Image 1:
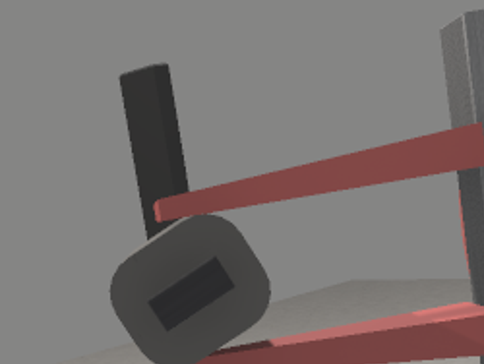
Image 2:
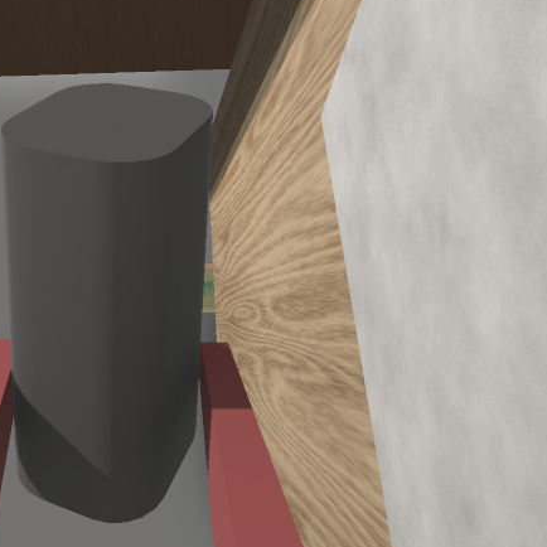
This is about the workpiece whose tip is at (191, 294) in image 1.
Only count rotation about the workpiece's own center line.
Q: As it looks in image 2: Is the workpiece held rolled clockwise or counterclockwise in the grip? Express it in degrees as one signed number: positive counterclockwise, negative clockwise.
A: -24
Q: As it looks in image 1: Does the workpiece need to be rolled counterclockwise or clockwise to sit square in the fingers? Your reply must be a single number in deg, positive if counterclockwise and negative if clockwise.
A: -24
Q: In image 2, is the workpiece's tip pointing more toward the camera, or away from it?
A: Away
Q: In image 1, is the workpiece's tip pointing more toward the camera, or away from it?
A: Toward
